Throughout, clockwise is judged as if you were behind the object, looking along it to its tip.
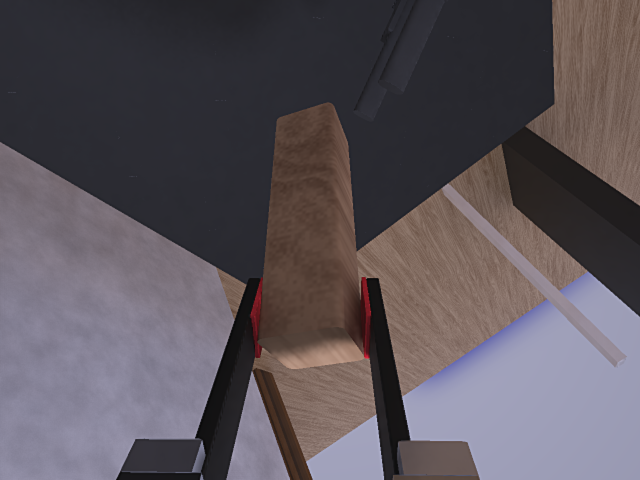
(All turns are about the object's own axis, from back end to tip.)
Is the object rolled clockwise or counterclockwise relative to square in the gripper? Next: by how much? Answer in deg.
18° counterclockwise
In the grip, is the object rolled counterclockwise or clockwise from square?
Counterclockwise
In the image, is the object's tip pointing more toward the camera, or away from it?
Away
